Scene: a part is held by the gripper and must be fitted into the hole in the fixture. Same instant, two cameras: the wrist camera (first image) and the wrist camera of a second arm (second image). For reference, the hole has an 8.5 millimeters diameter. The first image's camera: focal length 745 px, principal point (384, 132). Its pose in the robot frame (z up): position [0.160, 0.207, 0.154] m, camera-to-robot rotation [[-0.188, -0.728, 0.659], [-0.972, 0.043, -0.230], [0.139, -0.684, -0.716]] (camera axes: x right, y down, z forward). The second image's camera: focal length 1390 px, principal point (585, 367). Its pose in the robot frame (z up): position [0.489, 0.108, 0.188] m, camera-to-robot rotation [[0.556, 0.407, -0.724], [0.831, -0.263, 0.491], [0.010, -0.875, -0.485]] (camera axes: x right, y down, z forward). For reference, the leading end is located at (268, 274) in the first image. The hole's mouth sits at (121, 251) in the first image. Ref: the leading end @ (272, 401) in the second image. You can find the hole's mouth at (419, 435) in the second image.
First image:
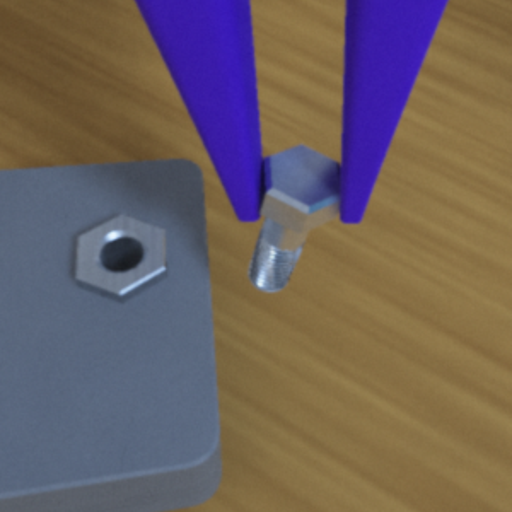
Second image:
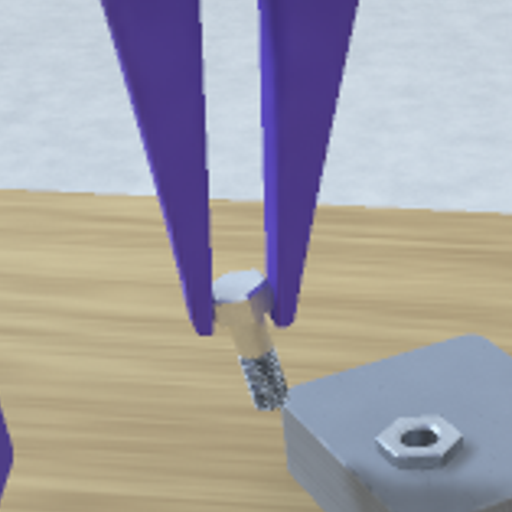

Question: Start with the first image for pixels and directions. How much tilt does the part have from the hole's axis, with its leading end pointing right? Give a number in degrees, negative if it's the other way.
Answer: -9
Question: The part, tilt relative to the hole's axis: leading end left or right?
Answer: Left
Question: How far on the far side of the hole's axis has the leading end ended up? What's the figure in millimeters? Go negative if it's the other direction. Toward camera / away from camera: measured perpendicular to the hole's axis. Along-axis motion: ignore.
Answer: -16.0
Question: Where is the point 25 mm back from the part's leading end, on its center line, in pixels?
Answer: (298, 192)
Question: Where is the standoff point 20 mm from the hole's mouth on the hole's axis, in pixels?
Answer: (108, 188)
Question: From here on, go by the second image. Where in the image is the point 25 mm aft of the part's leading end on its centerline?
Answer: (241, 303)
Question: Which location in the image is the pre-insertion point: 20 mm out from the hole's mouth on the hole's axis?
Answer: (414, 356)
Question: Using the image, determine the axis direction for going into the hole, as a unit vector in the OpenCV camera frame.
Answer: [-0.01, 0.87, 0.48]
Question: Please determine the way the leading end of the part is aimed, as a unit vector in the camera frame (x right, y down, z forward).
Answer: [0.14, 0.83, 0.54]
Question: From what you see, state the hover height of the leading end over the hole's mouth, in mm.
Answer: 10.1 mm
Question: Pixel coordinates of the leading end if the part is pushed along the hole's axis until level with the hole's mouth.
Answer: (277, 441)
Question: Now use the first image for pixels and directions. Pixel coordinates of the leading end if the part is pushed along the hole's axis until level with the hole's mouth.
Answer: (267, 303)
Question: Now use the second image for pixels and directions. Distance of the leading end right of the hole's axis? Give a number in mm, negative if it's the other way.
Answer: -31.1
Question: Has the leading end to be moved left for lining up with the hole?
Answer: No
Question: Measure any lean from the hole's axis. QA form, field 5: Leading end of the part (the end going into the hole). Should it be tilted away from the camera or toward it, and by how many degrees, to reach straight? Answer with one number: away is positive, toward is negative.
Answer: -2°
